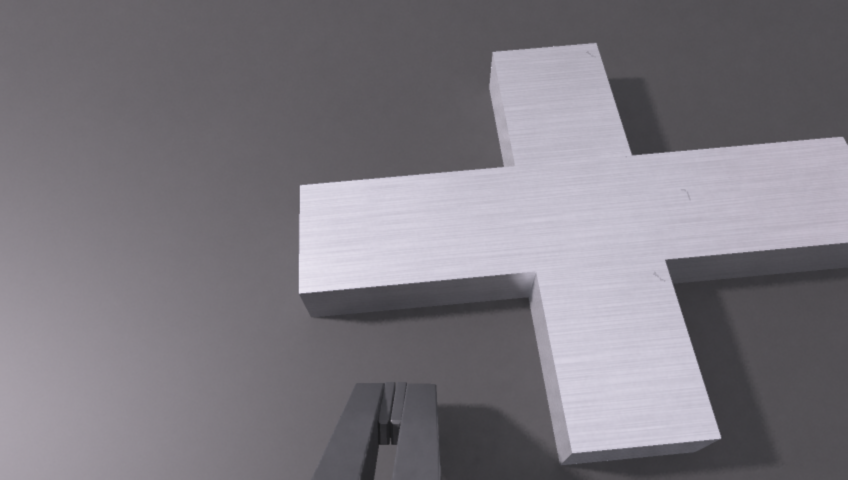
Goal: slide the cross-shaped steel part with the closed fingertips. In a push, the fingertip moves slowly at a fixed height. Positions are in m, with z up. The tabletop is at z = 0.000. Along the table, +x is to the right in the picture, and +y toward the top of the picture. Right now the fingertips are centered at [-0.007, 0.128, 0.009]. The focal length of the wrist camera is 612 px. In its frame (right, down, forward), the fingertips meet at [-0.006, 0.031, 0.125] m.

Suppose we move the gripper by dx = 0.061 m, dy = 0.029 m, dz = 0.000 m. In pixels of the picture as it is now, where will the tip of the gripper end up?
[670, 263]

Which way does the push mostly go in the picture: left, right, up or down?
right

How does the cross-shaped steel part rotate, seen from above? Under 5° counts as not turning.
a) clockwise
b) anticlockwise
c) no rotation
b
